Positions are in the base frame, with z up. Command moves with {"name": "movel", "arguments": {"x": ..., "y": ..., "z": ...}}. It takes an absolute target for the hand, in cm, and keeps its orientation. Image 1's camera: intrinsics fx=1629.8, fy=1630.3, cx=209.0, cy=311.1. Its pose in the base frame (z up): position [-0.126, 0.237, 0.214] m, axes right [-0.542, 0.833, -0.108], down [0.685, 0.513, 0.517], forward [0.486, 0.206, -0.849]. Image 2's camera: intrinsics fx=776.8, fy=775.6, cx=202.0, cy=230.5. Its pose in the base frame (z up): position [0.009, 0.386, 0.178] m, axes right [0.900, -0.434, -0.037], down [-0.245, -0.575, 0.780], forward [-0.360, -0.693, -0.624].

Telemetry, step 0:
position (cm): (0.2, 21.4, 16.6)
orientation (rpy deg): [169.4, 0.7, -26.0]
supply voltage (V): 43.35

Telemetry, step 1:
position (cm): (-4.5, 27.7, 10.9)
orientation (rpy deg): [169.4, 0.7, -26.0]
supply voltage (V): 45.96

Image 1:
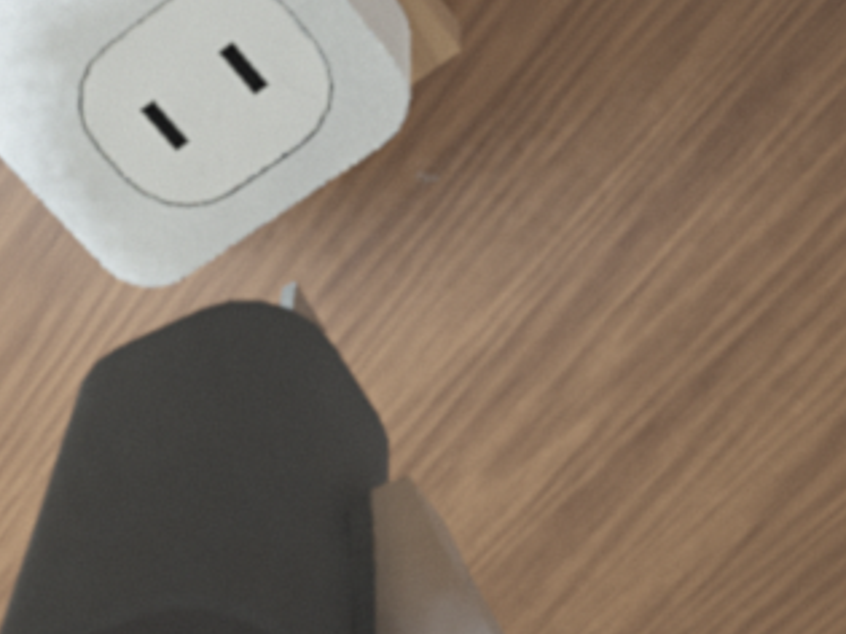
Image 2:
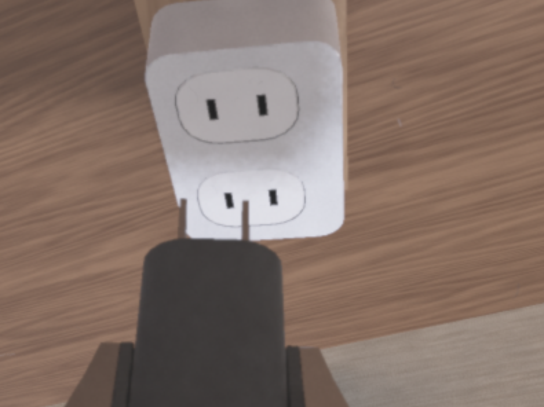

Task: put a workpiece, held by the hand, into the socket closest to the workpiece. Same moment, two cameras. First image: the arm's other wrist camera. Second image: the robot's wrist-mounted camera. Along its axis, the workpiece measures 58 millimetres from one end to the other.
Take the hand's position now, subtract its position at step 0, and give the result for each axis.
(-4.7, 6.3, -5.7)
